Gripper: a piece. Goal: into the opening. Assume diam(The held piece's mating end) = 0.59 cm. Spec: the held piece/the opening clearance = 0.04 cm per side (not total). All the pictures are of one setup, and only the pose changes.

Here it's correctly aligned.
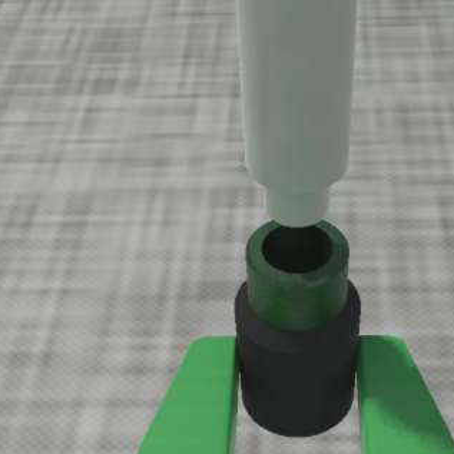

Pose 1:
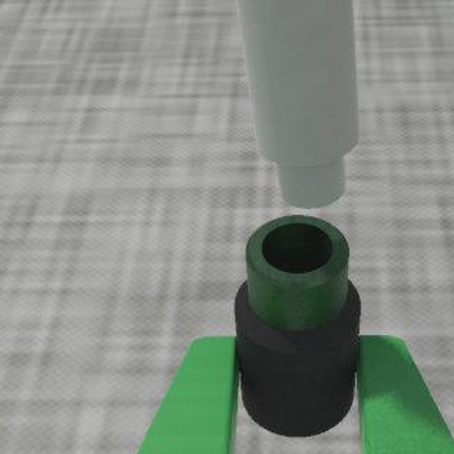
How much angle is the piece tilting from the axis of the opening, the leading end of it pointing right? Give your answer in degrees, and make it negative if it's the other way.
5

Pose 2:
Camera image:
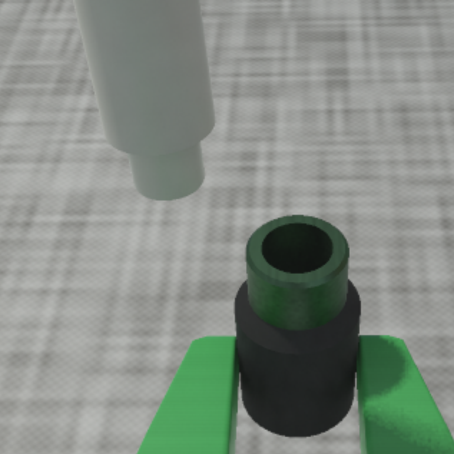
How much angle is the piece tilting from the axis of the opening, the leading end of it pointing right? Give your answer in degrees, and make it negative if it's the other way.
2

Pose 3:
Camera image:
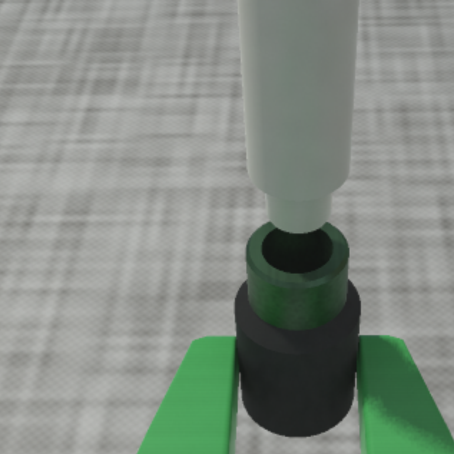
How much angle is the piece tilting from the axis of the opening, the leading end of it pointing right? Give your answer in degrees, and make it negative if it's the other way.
0

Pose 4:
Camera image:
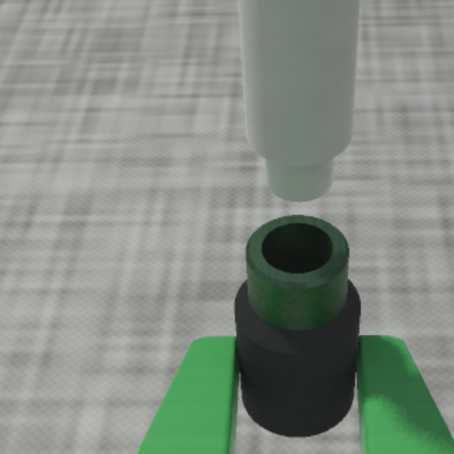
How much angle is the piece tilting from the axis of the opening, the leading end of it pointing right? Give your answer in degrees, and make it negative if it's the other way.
0

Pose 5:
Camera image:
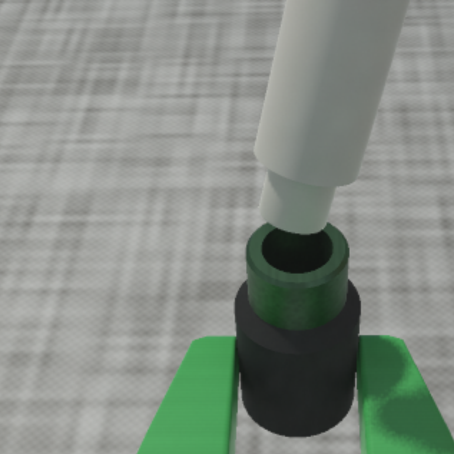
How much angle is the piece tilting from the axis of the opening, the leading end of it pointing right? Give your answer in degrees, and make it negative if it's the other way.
-14

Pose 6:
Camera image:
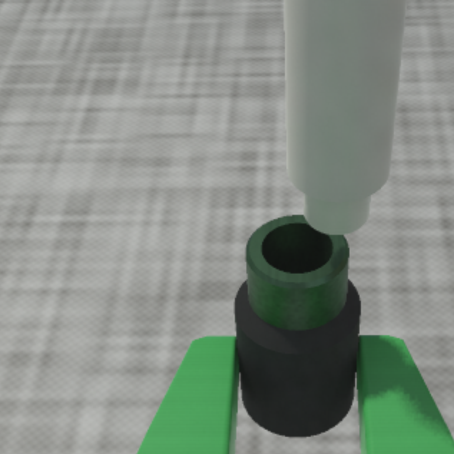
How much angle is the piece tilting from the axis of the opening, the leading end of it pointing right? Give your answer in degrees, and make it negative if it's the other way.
0

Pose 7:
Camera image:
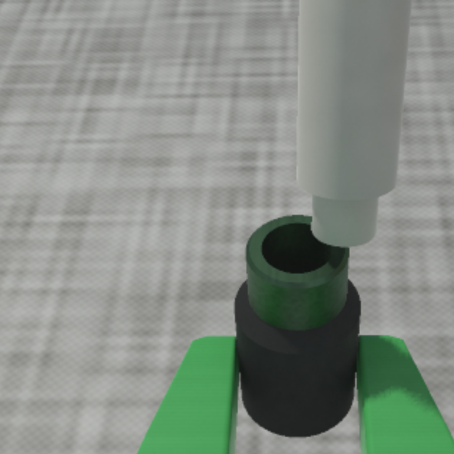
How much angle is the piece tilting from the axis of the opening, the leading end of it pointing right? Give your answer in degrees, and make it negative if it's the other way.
0
